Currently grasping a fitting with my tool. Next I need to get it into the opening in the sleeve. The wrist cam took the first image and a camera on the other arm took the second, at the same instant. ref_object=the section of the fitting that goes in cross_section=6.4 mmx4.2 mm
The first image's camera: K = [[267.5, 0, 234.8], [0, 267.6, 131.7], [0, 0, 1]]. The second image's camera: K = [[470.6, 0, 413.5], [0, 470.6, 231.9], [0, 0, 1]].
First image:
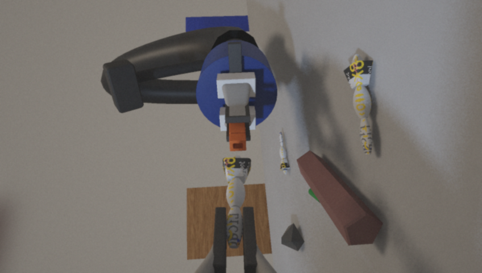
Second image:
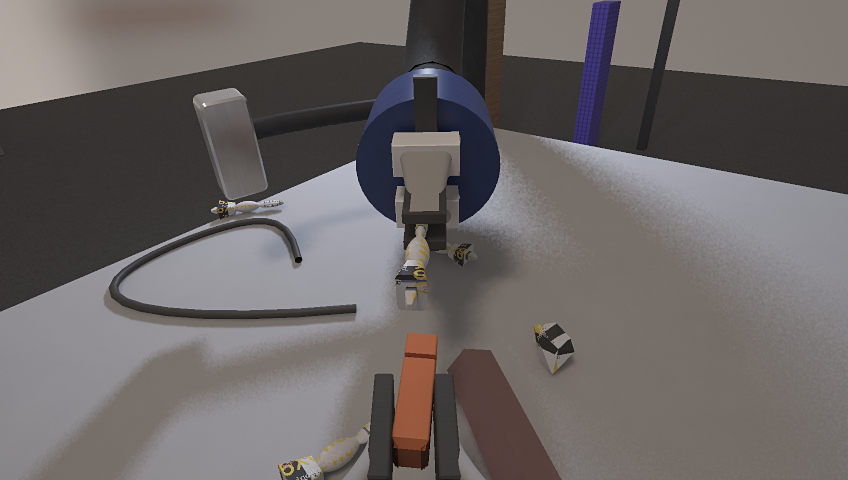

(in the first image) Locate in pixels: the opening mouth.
[237, 145]
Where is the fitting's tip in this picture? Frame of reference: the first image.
[237, 156]
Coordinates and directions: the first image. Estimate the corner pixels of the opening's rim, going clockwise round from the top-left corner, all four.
[232, 143], [242, 143], [243, 148], [233, 148]
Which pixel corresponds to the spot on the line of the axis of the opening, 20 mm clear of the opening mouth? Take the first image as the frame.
[238, 165]
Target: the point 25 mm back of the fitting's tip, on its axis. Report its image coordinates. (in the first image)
[236, 186]
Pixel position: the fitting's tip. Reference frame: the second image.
[409, 307]
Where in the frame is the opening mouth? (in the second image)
[422, 347]
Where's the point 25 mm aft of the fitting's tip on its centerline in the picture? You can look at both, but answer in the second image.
[416, 262]
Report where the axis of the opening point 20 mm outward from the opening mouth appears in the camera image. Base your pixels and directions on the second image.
[427, 305]
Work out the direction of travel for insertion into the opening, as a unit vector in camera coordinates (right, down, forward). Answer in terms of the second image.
[-0.10, 0.54, -0.83]
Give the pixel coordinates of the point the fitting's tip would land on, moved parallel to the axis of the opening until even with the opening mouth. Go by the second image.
[403, 344]
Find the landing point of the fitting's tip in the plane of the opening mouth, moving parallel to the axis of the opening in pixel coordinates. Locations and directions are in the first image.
[236, 139]
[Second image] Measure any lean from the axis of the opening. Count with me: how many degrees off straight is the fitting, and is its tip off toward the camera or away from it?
3 degrees, away from the camera.
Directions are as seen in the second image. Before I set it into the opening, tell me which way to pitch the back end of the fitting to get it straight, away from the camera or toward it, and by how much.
Away from the camera by 3°
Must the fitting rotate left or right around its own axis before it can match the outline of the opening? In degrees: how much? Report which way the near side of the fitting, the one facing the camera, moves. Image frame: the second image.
2° right
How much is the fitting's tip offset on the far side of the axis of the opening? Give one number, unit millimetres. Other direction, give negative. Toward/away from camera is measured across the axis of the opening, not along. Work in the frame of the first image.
-6.0
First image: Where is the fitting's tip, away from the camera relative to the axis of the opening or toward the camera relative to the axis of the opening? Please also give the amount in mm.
6.0 mm toward
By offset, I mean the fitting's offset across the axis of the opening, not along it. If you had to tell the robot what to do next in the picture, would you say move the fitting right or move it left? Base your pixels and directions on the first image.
I'd say move it right.
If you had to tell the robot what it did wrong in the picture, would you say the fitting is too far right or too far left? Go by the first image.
I'd say it's too far left.
